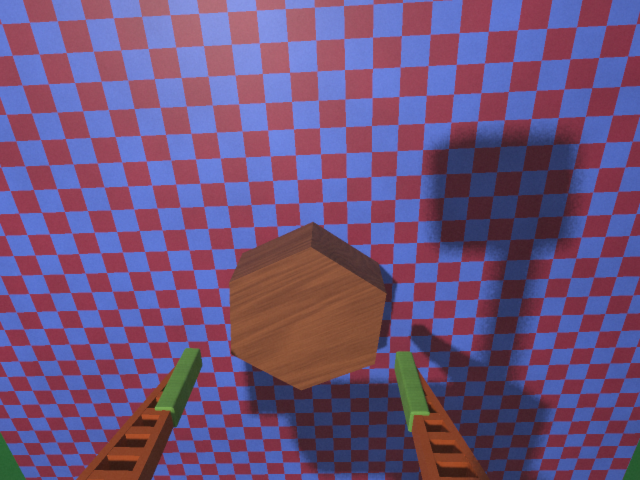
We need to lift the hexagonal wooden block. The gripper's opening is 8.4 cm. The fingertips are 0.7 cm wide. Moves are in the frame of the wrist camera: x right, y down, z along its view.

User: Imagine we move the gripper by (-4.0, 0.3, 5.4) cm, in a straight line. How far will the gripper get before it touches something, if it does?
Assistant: About 2.5 cm

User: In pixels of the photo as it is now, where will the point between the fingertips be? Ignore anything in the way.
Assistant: (234, 334)

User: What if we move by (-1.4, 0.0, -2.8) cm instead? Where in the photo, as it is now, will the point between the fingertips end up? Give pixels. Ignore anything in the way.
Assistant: (254, 382)

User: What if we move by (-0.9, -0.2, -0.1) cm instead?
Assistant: (277, 353)
